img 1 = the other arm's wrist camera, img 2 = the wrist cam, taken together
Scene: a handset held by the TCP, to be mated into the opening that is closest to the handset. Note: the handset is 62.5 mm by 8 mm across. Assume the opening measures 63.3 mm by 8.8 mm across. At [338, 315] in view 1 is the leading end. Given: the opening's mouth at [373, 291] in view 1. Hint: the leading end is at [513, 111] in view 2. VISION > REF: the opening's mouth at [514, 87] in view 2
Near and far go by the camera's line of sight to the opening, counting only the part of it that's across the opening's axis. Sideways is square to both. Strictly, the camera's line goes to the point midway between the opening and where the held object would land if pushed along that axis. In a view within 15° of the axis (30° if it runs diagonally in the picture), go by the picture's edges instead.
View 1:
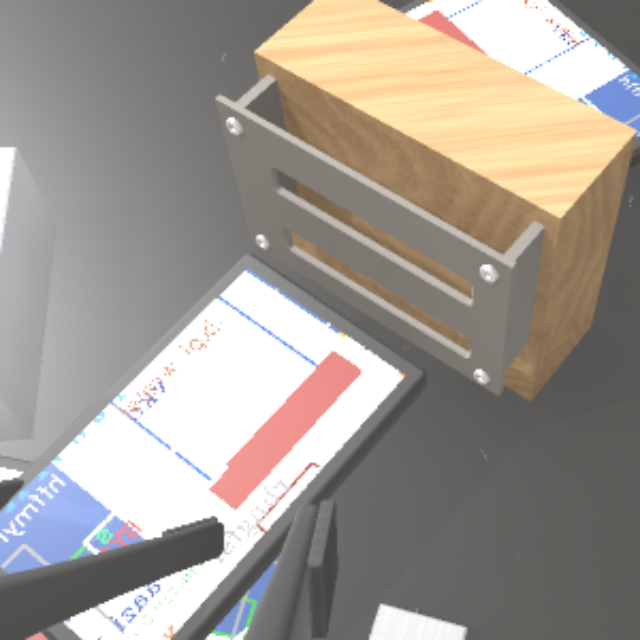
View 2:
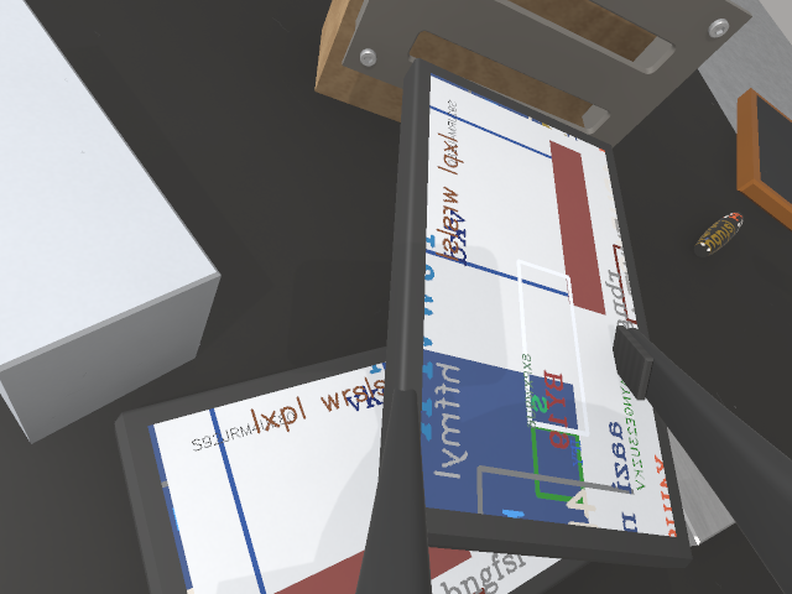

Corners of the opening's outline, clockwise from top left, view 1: [282, 227], [469, 340], [468, 358], [287, 247]
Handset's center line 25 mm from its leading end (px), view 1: [275, 381]
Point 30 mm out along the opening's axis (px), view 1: [302, 367]
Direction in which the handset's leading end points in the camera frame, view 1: [0.62, -0.72, 0.31]
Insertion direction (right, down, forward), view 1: [0.60, -0.71, 0.37]
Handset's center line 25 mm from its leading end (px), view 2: [519, 183]
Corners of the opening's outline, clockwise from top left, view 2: [421, 30], [611, 113], [590, 134], [406, 58]
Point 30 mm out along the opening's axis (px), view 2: [527, 164]
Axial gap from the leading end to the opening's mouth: 1.21 cm
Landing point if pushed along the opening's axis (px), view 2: [508, 82]
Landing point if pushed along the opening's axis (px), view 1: [366, 285]
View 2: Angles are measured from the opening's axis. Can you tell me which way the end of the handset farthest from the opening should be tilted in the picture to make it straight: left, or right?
Right
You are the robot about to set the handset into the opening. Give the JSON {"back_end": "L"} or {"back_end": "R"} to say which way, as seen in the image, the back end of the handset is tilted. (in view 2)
{"back_end": "L"}
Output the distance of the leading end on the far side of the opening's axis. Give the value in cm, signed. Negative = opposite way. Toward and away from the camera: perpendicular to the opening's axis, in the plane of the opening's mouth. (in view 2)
-0.23
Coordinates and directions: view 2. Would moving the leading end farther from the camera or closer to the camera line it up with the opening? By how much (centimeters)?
0.23 cm farther
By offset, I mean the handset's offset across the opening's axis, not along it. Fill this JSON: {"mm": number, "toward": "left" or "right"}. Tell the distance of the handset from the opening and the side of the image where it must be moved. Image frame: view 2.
{"mm": 1.4, "toward": "right"}
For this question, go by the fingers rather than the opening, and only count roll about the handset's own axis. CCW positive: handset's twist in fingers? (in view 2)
-25°
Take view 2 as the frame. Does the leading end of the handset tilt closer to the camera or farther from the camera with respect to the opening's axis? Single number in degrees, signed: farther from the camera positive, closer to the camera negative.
-1
